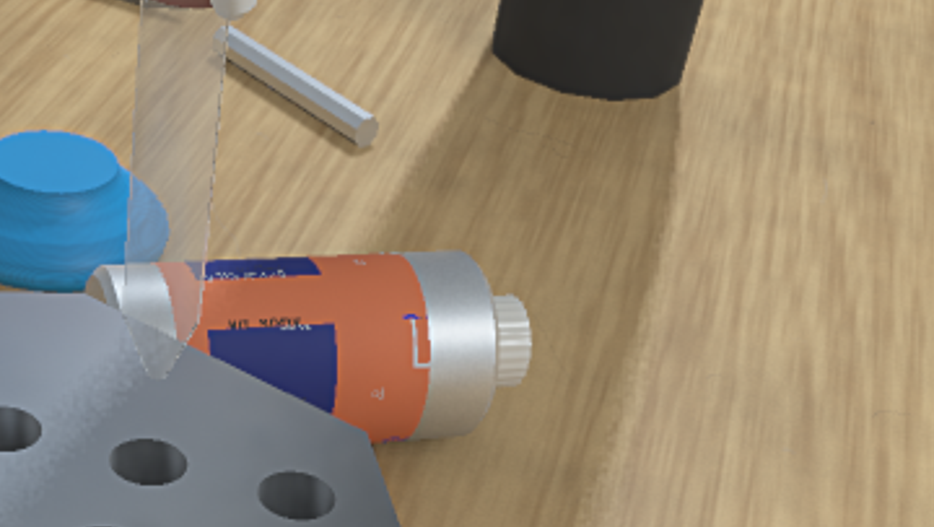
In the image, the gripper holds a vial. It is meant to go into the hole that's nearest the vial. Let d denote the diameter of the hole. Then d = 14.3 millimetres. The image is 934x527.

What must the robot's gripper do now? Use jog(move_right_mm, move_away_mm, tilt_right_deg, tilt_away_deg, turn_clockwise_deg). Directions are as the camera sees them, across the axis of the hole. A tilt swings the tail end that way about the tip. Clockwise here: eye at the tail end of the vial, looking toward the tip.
jog(-0.3, -0.2, 0, 0, 0)
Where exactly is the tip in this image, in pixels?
[156, 374]
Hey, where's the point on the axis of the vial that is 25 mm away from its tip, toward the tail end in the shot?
[166, 244]
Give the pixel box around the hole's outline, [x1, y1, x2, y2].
[109, 438, 187, 485]
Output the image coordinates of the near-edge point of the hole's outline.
[146, 485]
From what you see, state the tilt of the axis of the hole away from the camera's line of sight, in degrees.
54
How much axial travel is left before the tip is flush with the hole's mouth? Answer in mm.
18 mm
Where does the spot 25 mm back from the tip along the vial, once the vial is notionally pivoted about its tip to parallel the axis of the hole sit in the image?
[166, 244]
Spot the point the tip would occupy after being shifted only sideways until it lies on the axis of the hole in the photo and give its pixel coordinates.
[155, 375]
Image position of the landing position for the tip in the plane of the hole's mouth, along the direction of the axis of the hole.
[149, 461]
